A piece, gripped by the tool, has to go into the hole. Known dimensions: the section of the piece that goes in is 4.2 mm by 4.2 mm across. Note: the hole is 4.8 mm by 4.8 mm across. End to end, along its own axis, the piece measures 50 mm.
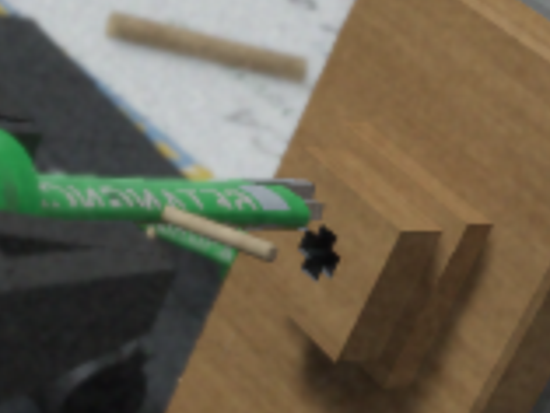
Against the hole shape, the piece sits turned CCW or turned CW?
CCW
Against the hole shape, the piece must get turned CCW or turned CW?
CW
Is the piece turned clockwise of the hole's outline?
No.
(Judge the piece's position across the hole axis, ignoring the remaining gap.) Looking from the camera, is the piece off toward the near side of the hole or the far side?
Near side
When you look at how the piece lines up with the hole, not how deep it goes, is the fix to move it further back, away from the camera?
Yes
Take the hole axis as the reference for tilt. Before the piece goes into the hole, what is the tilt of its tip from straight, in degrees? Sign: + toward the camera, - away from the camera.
-5°
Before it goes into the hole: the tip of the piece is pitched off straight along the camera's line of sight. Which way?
Away from the lens
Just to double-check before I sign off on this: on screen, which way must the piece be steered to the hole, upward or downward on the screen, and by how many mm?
Downward, 4 mm
